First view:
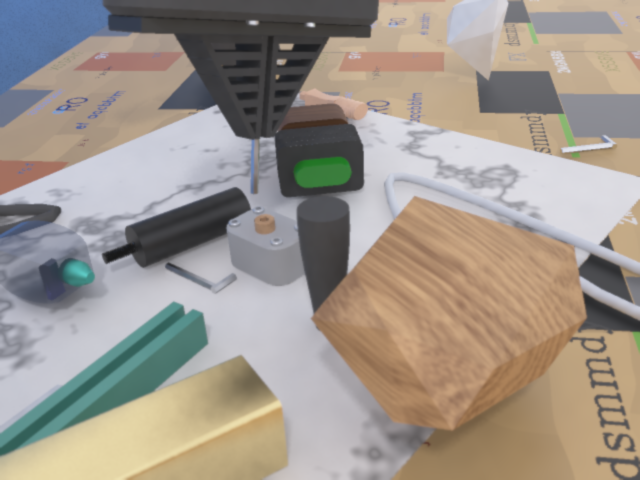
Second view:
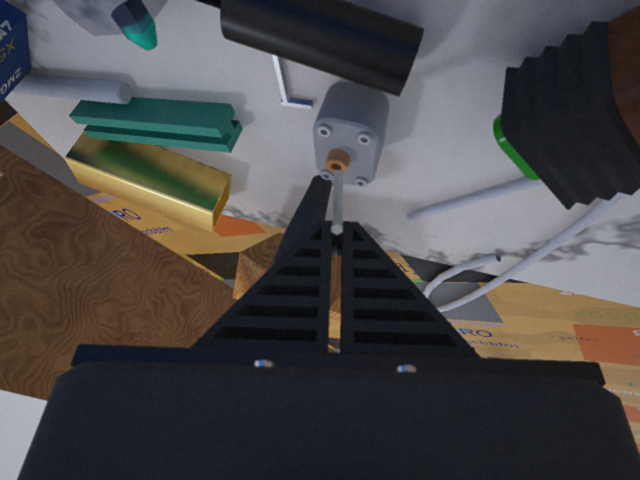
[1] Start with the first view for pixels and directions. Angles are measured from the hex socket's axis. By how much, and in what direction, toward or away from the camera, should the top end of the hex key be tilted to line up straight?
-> 13° toward the camera
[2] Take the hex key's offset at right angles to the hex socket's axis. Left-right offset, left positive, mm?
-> 3.3 mm
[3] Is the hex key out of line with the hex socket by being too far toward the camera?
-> No
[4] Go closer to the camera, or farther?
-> Closer.
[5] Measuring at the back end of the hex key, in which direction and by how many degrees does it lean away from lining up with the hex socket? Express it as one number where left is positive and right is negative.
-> -7°
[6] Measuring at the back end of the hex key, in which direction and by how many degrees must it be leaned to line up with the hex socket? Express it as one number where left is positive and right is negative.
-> +7°
